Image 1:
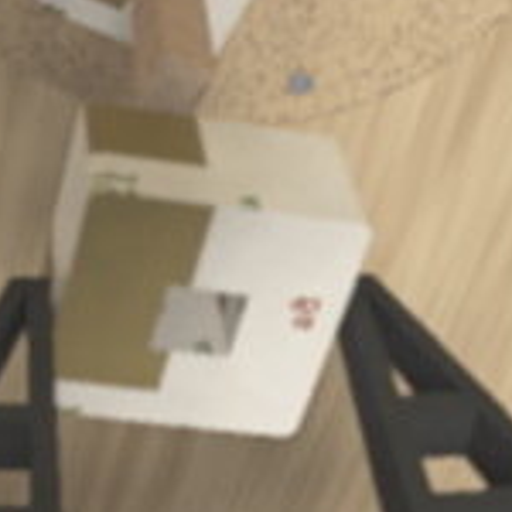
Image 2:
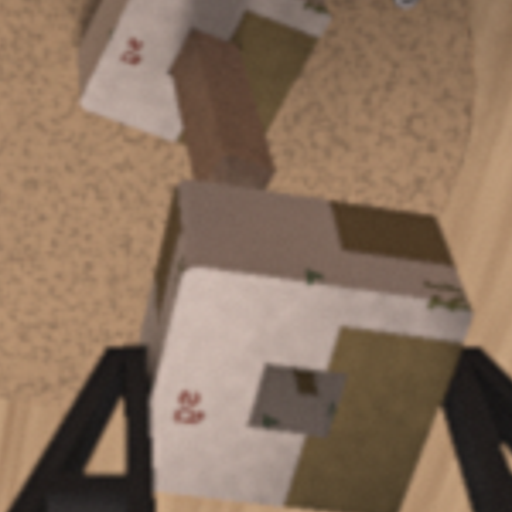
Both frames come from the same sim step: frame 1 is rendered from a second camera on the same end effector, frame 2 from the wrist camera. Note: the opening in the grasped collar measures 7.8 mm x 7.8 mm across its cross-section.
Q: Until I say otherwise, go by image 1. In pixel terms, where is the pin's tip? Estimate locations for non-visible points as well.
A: (177, 91)

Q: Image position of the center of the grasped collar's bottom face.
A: (182, 227)

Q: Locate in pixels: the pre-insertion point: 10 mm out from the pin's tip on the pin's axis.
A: (182, 137)

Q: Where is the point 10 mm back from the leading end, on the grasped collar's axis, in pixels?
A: (193, 288)

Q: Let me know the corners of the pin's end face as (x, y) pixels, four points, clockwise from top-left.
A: (169, 69), (203, 83), (185, 112), (152, 98)

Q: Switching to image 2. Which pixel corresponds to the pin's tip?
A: (238, 191)

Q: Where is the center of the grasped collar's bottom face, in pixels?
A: (278, 303)

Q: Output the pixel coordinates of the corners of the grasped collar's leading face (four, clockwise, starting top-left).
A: (176, 175), (441, 214), (371, 419), (127, 386)

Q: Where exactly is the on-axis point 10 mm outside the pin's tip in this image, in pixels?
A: (250, 238)

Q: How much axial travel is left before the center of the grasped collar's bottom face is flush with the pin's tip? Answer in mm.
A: 25 mm

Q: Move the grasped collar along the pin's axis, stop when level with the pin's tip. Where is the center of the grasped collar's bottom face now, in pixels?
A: (244, 179)

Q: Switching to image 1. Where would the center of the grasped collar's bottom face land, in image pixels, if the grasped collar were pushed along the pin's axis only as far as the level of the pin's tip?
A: (170, 103)

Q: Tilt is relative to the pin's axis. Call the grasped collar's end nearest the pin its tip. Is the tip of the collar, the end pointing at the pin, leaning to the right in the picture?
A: No

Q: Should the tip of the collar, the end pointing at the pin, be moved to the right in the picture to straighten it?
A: Yes

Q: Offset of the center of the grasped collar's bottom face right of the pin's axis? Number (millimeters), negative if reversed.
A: -1

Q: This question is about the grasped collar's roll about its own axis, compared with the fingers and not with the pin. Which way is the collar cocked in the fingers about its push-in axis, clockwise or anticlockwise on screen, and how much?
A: clockwise, 10°

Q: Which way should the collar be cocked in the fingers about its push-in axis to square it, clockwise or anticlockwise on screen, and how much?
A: anticlockwise, 10°

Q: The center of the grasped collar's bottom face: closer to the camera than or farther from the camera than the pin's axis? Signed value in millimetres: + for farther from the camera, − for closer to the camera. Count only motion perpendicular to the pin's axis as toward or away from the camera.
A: 1

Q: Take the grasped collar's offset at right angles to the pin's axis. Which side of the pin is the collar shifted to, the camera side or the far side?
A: The far side, 1 mm.

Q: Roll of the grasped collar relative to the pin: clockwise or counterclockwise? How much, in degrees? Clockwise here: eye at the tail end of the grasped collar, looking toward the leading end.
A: 14 deg counterclockwise
